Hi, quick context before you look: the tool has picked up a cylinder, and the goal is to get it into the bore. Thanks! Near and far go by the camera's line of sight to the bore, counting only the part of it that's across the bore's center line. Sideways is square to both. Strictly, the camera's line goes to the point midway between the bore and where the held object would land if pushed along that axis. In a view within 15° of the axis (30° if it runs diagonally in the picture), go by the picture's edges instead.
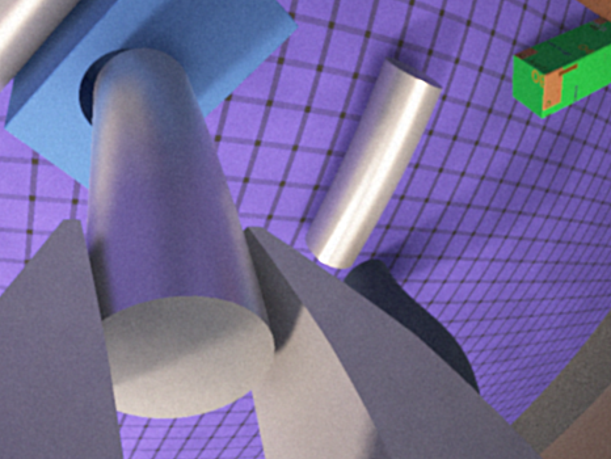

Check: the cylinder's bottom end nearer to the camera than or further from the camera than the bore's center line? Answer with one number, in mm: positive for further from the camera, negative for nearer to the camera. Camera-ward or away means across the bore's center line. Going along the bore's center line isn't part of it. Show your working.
Tip at (142, 94), bore at (128, 95)
Gap along the axis ≈ 3.2 mm
Pushed straight in, it lands at (141, 90)
Its miss has a component of 0.5 px nearer to the camera
Scale that way ≈ 2.94 px/mm
Offset = 0.5 / 2.94 = 0.2 mm
Answer: -0.2
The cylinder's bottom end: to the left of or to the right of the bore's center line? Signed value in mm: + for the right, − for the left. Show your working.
Tip at (142, 94), bore at (128, 95)
Gap along the axis ≈ 3.2 mm
Pushed straight in, it lands at (141, 90)
Its miss has a component of 14.1 px to the right
Scale that way ≈ 3.19 px/mm
Offset = 14.1 / 3.19 = 4.4 mm
Answer: 4.4
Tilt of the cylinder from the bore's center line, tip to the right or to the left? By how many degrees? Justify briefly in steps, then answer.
Tip at (142, 94)
50 mm back along its center line: (156, 184)
If it were straight, that would be at (174, 185)
The difference has a component of 17.2 px to the left
At about 4.48 px/mm, that's 17.2 / 4.48 = 3.8 mm
Its tail end leans asin(3.8 / 50) = 4° that way, so its tip points to the right
Answer: Right, 4°
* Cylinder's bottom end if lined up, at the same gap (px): (129, 99)
